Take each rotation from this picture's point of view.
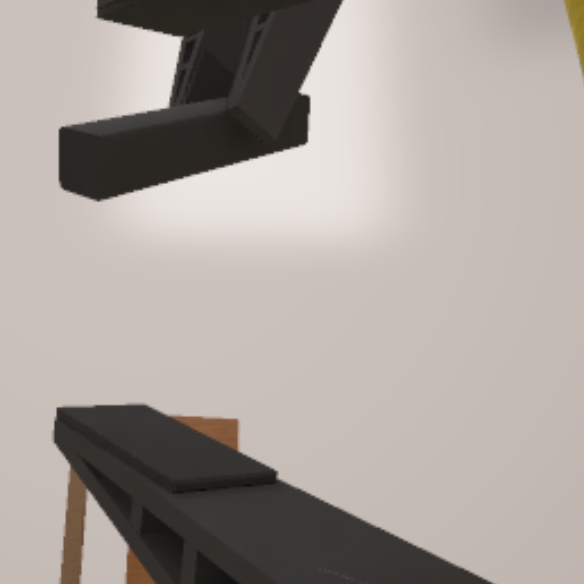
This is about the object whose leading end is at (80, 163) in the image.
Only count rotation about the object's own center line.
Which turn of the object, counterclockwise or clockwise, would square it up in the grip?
counterclockwise
